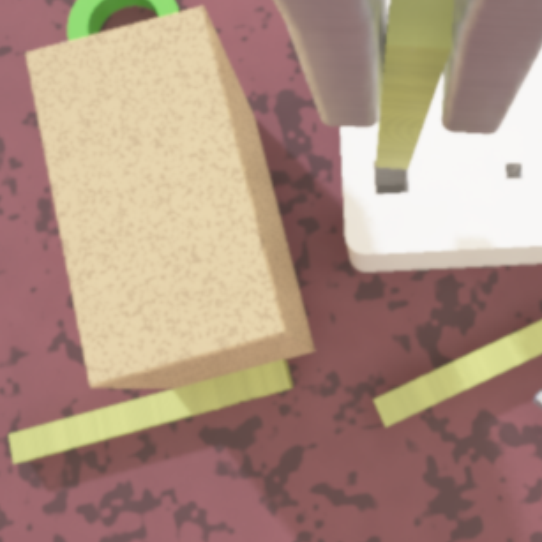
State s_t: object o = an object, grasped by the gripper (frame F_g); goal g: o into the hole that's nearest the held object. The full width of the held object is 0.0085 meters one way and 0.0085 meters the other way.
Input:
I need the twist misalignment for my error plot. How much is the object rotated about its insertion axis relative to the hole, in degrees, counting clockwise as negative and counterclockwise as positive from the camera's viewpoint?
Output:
-7.0°

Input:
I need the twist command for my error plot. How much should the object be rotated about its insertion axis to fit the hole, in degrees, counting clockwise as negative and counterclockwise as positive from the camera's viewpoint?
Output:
7.0°

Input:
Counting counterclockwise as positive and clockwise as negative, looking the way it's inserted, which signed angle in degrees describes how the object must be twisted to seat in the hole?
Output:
7.0°

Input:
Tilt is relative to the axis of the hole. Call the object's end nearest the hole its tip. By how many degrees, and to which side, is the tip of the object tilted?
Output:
1.8° to the left

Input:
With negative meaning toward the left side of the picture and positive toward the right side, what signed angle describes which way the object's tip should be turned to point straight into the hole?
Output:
+1.8°

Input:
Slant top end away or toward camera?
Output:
away

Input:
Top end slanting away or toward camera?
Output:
toward

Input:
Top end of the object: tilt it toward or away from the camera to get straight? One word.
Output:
away
